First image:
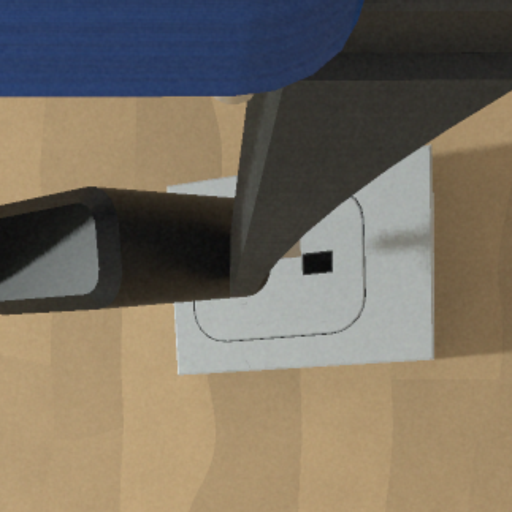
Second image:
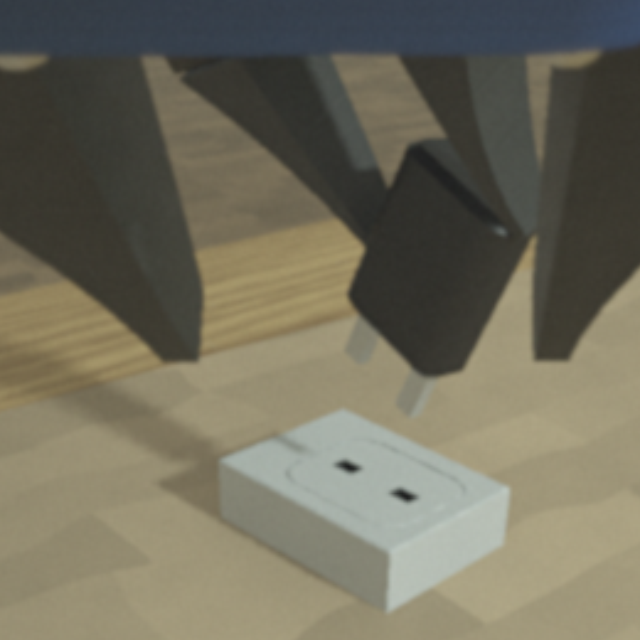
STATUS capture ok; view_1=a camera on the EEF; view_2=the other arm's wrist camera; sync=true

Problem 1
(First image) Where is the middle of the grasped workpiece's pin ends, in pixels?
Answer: x=246, y=253
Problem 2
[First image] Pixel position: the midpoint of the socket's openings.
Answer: x=274, y=267
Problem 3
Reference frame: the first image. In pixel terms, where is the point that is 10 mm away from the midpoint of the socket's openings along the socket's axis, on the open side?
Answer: x=266, y=263
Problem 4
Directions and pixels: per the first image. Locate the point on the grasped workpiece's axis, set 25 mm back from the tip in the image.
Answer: x=176, y=254
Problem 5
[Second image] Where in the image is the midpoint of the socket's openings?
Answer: x=375, y=480
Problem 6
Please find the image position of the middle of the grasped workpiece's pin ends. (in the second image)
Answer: x=380, y=383
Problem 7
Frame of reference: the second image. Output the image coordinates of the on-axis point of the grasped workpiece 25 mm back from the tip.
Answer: x=415, y=308
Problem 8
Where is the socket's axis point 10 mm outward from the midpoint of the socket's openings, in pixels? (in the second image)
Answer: x=377, y=449
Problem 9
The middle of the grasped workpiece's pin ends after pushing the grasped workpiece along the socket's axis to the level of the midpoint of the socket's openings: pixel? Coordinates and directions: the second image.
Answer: x=375, y=480
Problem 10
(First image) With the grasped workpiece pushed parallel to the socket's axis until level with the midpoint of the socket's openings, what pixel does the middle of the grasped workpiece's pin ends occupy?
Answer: x=274, y=267
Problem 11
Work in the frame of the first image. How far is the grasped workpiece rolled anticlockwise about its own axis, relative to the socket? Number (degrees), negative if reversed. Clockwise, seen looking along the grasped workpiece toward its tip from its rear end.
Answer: -3
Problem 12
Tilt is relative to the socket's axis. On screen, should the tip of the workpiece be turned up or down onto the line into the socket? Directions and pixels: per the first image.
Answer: down
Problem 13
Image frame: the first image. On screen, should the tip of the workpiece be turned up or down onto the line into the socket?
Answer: down
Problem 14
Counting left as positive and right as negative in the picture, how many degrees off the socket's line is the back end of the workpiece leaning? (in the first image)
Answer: 21°
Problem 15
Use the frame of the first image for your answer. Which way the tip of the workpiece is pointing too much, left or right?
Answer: It points too much to the right.
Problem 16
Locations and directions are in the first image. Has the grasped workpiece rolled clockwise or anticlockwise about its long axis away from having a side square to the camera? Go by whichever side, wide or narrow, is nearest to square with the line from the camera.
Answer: anticlockwise
